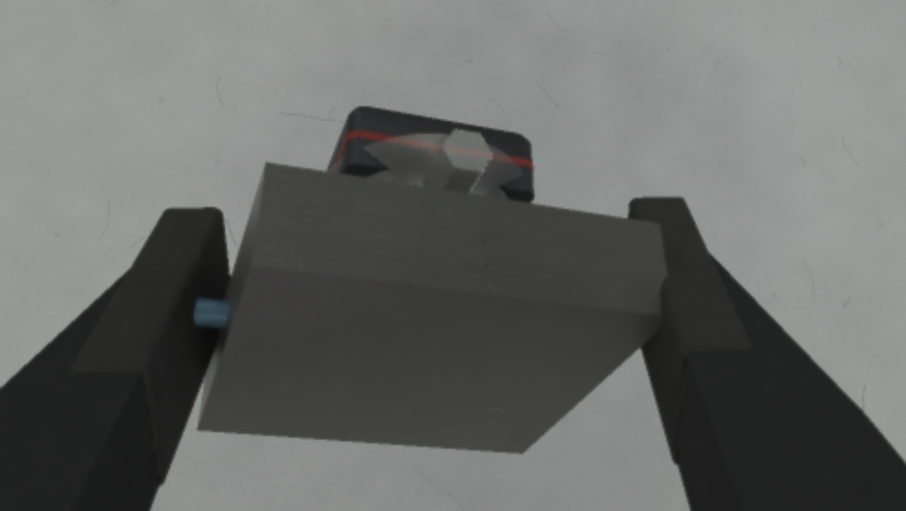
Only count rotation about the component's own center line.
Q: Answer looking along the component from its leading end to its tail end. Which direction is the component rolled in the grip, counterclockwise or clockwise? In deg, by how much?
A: 18.5 degrees counterclockwise
